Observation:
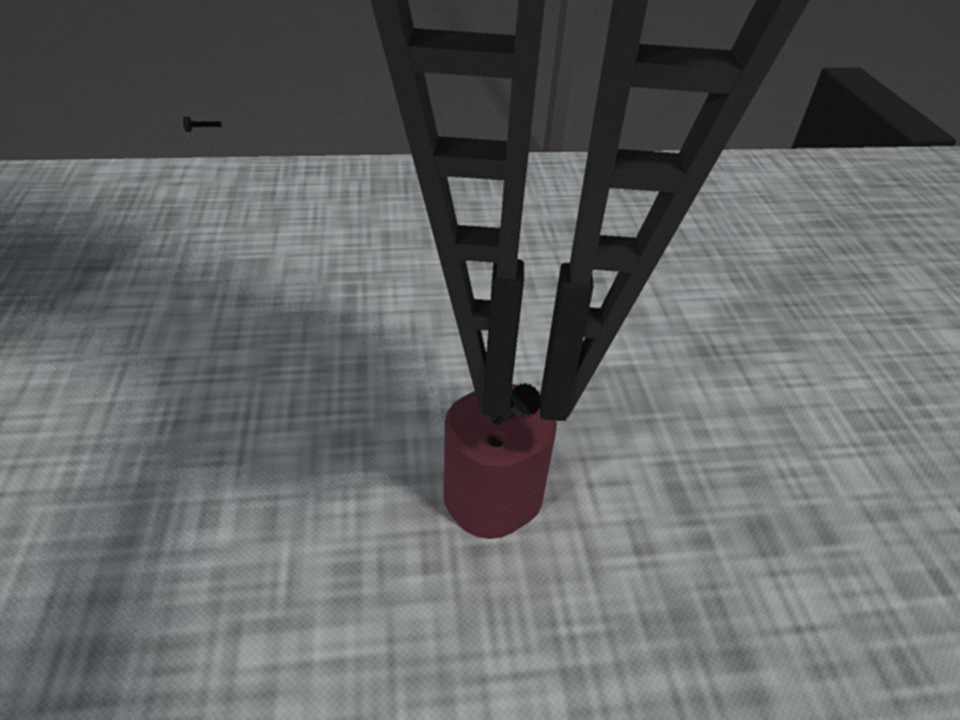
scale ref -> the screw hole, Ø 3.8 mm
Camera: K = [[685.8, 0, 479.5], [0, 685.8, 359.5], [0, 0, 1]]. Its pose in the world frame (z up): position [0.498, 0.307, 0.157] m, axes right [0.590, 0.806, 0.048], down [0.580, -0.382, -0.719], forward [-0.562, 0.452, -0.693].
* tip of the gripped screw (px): [496, 418]
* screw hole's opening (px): [496, 438]
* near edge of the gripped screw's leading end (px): [494, 424]
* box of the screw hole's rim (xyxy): [488, 432, 504, 445]
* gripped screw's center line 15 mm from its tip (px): [523, 401]
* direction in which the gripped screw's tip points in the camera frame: [-0.37, 0.33, 0.87]
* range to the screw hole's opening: 16.2 cm
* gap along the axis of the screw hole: 3 mm
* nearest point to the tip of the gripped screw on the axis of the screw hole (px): [497, 429]
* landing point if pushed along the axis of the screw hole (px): [495, 428]
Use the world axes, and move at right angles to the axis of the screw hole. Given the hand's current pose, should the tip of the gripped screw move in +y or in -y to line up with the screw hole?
-y
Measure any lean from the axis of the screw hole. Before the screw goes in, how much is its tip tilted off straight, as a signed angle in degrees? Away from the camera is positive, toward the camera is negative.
+23°
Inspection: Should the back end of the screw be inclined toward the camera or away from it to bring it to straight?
The back end should be inclined 23° away from the camera.
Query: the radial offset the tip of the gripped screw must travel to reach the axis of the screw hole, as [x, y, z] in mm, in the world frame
[2.7, -1.8, 0.0]
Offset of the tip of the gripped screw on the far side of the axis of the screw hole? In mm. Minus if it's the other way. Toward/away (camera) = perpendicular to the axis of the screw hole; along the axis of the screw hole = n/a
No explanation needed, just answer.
3
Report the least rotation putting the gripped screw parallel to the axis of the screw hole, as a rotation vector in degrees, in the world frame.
[2, -31, 0]
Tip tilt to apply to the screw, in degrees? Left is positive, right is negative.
-21°
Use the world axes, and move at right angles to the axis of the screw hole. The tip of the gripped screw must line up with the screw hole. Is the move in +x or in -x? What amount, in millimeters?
+x, 3 mm
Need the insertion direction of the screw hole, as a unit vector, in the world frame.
[0.00, 0.00, -1.00]
